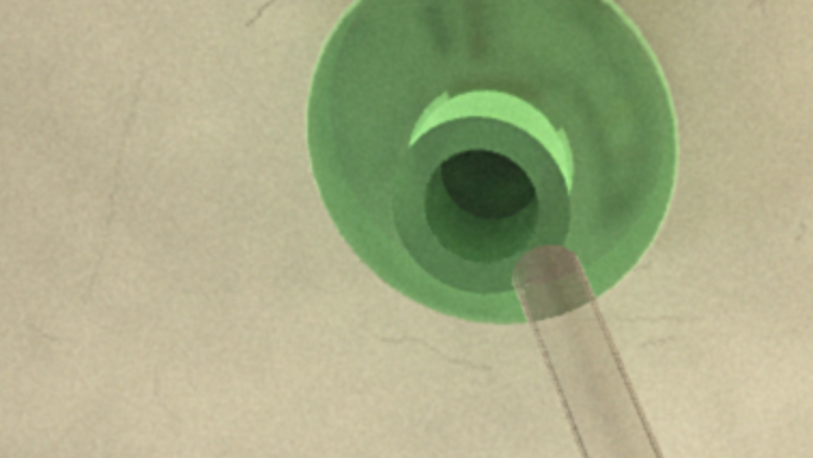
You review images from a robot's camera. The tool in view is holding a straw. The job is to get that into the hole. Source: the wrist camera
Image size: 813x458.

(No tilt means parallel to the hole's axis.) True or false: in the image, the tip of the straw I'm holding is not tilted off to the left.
False

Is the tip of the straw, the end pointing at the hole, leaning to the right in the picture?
No

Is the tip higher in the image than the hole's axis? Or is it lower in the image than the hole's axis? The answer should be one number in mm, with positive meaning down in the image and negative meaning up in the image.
6.7

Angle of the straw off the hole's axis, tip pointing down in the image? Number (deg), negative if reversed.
-27

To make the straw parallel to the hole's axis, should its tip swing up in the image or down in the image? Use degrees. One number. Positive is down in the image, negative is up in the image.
27

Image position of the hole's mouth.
[482, 206]

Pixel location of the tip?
[546, 273]

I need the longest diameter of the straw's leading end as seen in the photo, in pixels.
70 px

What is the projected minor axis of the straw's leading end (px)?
55 px

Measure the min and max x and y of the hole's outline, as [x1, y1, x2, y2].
[424, 149, 538, 263]

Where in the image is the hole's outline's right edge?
[538, 205]

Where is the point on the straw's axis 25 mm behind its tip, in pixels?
[609, 426]

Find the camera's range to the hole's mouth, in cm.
18.5 cm

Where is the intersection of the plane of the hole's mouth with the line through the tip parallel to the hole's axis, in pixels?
[546, 265]

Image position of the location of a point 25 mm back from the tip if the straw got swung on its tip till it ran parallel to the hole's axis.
[547, 323]
